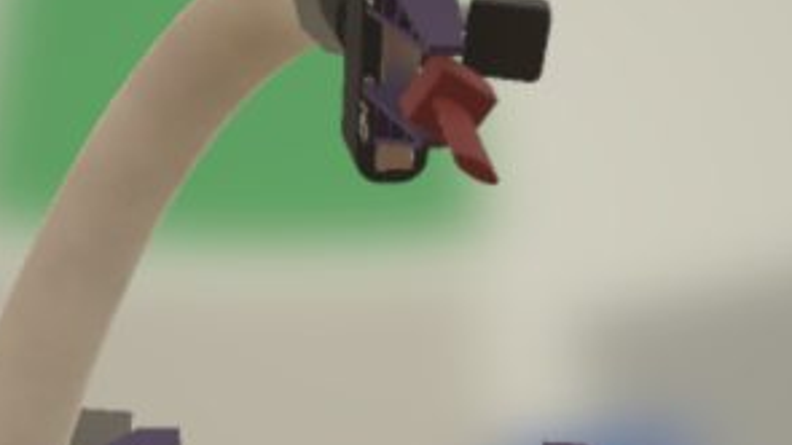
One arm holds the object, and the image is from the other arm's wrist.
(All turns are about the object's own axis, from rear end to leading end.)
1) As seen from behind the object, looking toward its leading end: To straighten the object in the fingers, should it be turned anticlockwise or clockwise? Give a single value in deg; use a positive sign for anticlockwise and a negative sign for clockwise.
-31
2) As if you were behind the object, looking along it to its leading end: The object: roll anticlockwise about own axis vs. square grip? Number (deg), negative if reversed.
31
